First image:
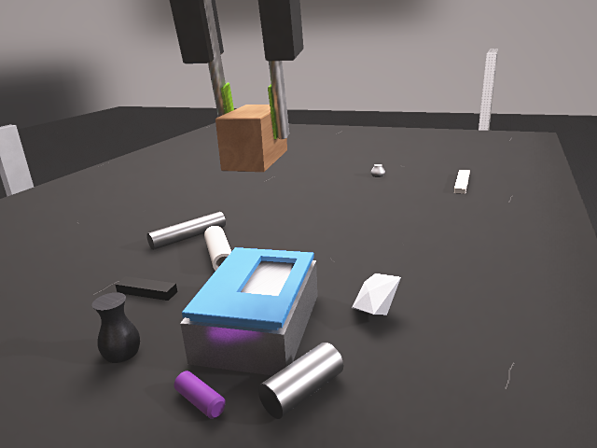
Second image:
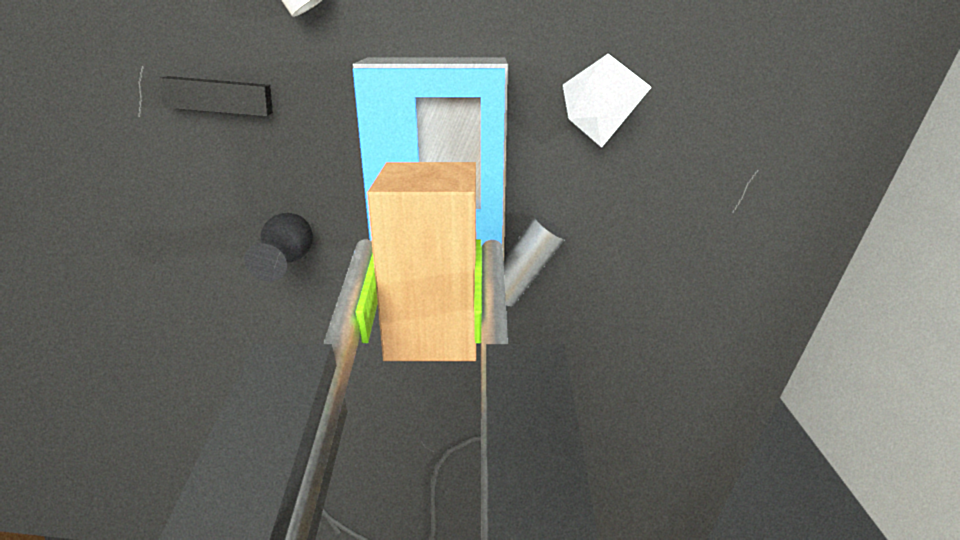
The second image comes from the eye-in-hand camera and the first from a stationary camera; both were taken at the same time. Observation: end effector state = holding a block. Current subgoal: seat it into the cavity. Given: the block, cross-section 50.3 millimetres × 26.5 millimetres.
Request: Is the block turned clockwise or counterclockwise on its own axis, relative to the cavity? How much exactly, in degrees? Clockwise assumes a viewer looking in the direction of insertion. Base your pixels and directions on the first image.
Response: 0°
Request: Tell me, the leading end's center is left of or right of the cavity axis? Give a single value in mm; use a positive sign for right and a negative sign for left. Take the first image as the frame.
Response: -1.6
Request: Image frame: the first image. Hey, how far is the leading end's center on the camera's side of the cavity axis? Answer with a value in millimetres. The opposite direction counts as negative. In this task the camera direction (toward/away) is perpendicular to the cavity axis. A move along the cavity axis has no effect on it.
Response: 4.7
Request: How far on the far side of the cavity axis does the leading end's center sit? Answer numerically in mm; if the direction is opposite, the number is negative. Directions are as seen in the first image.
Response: -4.7
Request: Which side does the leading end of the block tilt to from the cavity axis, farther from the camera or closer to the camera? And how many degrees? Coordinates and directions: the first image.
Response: 0°
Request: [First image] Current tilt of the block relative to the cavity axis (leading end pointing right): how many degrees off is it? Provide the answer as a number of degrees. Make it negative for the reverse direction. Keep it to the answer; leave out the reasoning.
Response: 0
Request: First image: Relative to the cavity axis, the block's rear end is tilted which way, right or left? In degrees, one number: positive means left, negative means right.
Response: 0
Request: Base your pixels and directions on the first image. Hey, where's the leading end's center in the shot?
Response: (256, 160)
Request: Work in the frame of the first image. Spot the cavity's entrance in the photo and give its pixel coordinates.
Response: (268, 274)
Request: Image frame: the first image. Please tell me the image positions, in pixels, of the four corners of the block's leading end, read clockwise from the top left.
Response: (222, 171), (250, 150), (286, 151), (263, 172)
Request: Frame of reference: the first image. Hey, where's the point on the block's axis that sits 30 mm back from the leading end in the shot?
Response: (252, 111)
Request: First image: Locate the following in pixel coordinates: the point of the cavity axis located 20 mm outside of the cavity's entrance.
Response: (266, 248)
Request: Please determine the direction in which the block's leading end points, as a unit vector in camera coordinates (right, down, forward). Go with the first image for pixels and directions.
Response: [0.04, 0.92, 0.39]
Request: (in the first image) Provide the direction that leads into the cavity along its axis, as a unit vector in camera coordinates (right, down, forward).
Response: [0.05, 0.92, 0.39]
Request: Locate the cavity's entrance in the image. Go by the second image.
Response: (449, 157)
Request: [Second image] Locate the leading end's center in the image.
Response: (434, 239)
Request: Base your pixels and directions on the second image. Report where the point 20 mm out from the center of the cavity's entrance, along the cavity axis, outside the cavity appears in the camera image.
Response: (446, 169)
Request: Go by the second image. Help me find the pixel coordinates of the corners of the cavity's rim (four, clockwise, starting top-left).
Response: (414, 97), (481, 97), (481, 211), (420, 211)
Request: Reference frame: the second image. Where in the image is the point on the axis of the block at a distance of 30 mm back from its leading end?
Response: (425, 283)
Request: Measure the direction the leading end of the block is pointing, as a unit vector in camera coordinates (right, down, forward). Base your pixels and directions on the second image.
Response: [0.00, -0.43, 0.90]
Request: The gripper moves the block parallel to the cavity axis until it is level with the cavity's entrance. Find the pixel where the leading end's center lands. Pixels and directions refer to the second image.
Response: (449, 167)
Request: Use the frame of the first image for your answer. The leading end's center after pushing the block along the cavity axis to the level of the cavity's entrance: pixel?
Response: (266, 277)
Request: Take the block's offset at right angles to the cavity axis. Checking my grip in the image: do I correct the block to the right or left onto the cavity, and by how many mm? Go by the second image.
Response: Left, 1.2 mm
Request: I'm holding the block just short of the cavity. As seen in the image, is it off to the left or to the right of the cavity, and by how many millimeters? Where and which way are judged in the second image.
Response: To the right, 1.2 mm
